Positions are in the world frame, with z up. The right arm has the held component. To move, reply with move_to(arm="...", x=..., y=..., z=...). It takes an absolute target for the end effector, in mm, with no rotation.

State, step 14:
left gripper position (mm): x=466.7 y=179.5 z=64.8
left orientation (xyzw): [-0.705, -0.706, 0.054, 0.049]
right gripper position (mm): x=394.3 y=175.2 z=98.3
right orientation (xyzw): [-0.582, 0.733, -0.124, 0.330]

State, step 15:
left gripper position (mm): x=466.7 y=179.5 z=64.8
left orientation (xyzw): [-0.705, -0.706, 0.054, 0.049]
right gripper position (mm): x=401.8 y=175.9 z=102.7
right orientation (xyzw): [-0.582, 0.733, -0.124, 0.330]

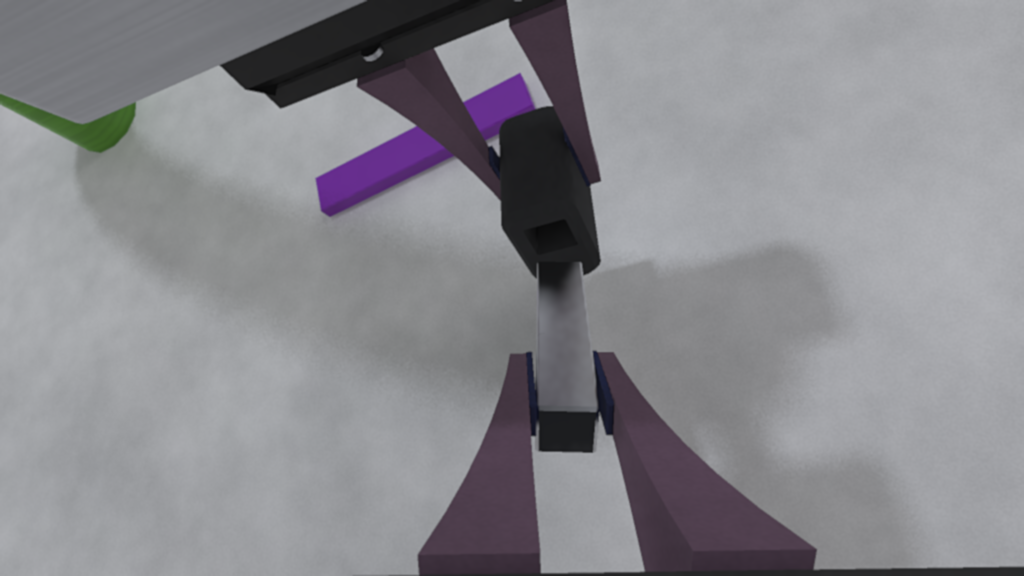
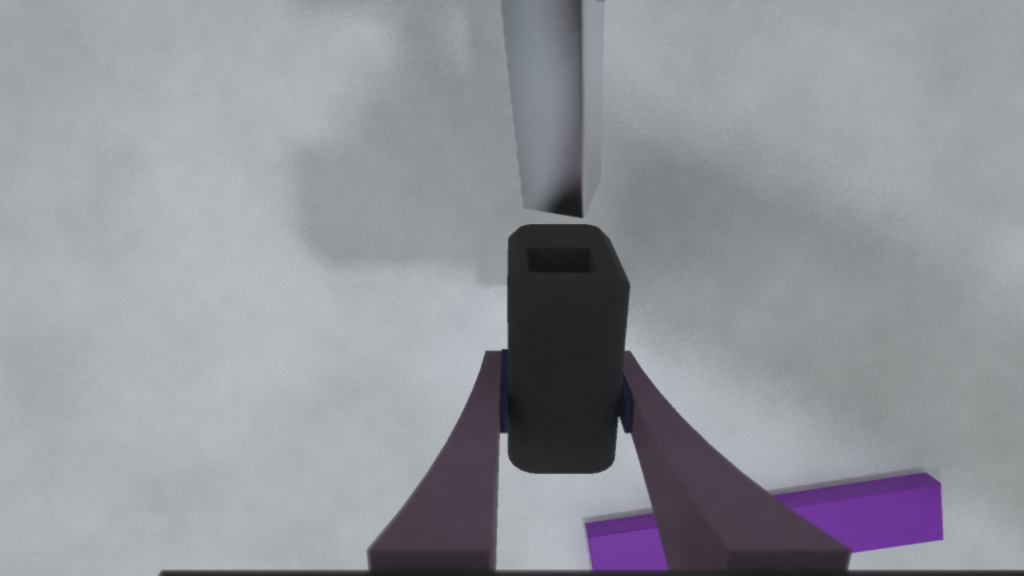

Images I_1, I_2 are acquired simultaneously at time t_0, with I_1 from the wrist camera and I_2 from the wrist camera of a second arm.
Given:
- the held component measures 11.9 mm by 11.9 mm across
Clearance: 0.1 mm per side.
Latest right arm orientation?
[-0.582, 0.733, -0.124, 0.330]

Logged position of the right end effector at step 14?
x=394.3 y=175.2 z=98.3
